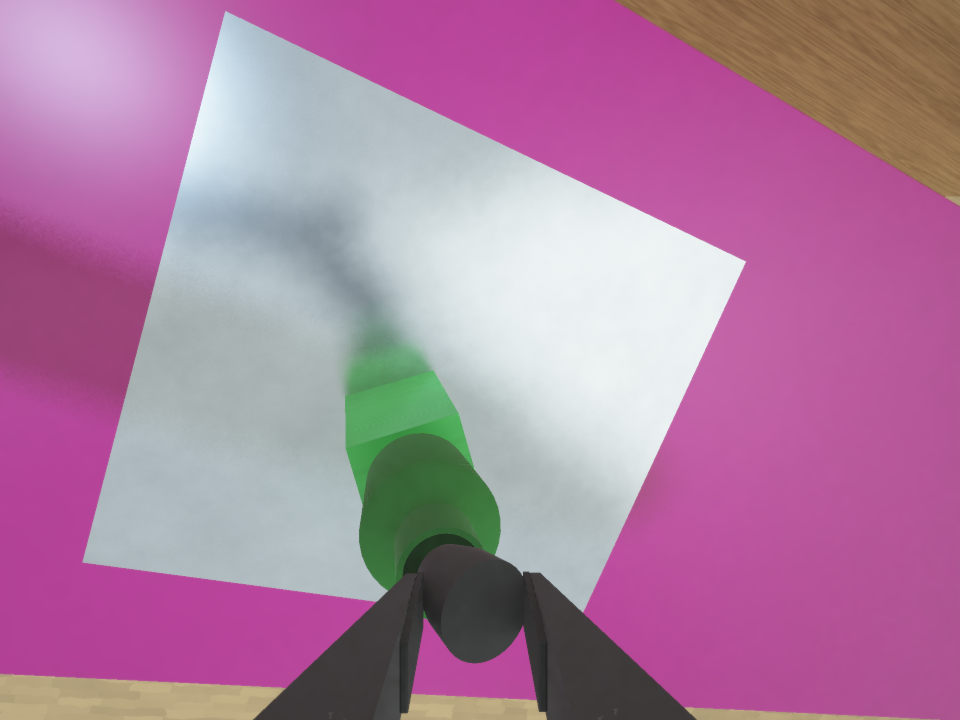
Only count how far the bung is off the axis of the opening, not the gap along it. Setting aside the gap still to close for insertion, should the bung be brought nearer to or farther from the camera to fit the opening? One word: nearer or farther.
farther
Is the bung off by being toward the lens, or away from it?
Toward the lens, 1.7 mm.
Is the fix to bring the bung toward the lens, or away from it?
Away from the lens, 1.7 mm.
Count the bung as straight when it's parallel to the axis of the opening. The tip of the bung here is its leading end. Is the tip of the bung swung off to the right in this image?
No.
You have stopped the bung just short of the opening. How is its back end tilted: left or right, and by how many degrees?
Right, 18°
